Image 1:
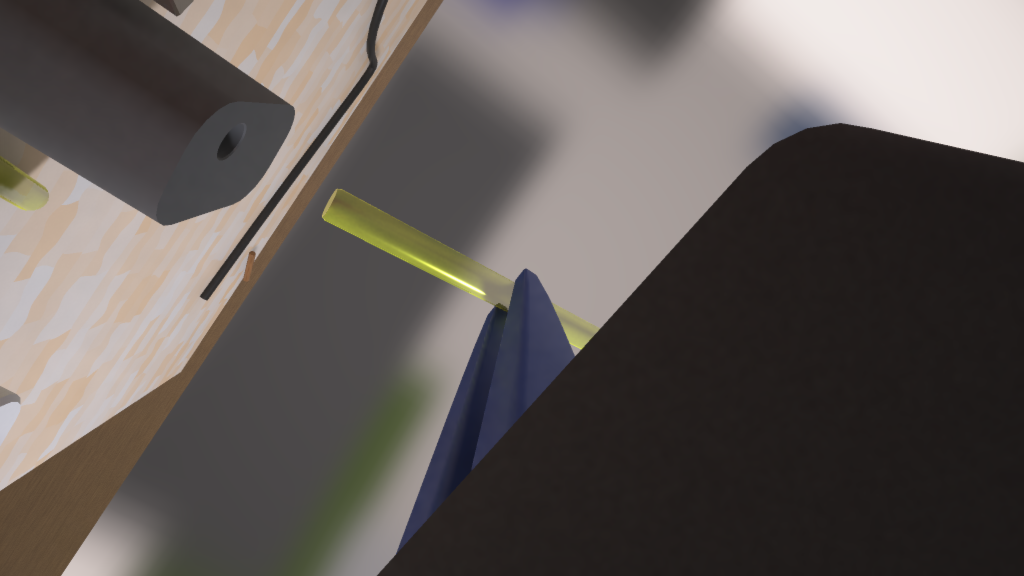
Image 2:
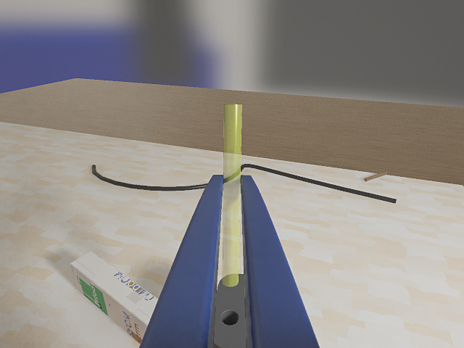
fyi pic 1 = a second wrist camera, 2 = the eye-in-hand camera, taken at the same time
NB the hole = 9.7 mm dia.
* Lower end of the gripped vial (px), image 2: x=230, y=282
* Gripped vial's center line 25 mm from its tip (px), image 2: x=230, y=238
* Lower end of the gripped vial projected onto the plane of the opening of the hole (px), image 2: x=229, y=314

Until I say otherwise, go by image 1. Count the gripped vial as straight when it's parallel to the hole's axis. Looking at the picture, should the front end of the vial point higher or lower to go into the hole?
higher

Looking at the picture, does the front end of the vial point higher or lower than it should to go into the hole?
lower
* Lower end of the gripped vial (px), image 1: x=329, y=202
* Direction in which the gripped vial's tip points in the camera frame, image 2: [-0.02, 0.98, 0.18]
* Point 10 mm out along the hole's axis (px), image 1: x=271, y=167
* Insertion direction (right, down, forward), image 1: [-0.81, -0.55, -0.21]
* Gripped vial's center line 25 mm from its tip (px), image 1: x=418, y=249
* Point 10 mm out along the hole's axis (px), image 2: x=229, y=304
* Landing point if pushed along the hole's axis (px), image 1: x=235, y=141

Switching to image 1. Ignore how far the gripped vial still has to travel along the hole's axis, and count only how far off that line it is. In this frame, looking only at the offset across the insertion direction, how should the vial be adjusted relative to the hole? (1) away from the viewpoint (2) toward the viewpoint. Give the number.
2

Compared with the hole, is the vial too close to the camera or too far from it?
Too far
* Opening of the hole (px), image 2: x=229, y=317
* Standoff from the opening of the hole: 24.9 mm
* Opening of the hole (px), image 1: x=232, y=141

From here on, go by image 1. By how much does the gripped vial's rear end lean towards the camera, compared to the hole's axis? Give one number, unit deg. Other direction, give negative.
-15

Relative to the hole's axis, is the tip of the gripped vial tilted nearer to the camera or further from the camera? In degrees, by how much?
15° nearer
